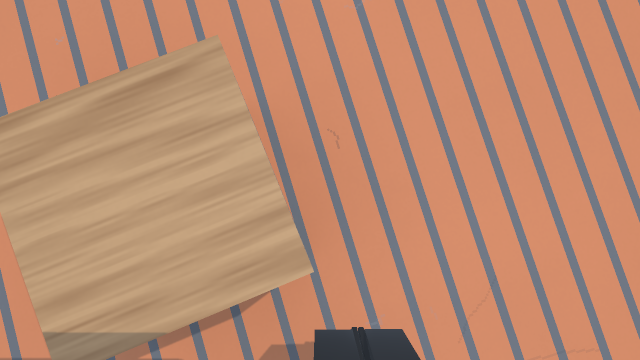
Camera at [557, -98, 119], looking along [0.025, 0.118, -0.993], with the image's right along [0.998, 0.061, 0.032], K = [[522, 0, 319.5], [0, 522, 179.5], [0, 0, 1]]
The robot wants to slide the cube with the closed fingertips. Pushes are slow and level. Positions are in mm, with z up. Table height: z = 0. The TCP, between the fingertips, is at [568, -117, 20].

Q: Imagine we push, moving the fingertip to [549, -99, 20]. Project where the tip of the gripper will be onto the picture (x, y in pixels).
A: [259, 241]

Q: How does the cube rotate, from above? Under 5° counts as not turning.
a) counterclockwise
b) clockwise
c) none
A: a
